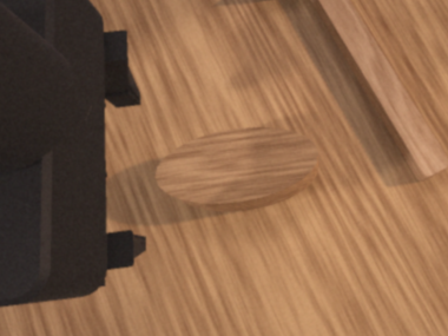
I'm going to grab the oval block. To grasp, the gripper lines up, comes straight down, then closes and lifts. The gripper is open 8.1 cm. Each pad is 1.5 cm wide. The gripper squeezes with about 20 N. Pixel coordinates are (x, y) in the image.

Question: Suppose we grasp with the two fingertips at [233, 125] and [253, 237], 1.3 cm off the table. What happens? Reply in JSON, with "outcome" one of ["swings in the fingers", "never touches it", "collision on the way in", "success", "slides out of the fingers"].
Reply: {"outcome": "success"}
